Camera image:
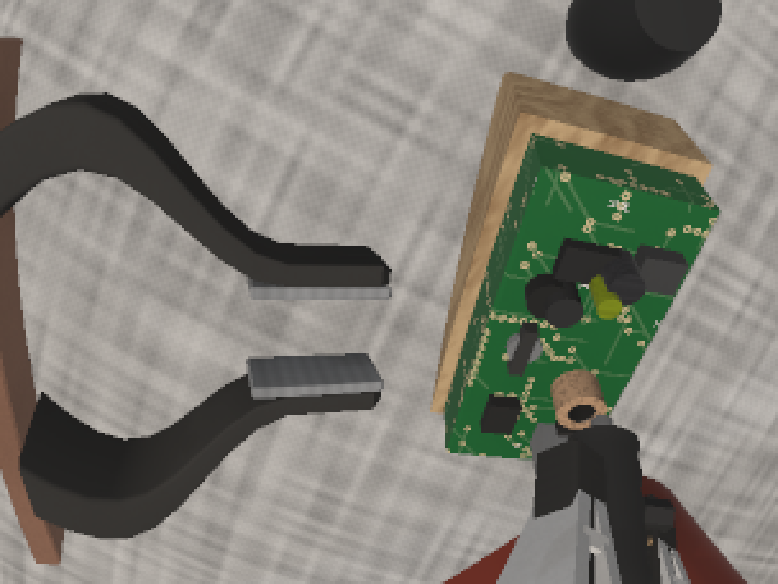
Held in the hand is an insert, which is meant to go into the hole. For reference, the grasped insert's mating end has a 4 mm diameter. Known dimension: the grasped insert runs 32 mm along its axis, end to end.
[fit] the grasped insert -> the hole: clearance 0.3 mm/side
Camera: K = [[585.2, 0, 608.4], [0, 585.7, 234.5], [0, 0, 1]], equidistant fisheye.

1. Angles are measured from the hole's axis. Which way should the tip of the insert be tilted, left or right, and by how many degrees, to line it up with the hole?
Left, 10 degrees
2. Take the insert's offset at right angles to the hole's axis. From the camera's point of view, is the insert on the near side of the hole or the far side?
The far side.
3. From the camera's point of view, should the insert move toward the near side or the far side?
Toward the near side.
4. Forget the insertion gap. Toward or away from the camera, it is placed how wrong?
Too far away from the camera
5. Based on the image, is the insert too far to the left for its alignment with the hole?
No
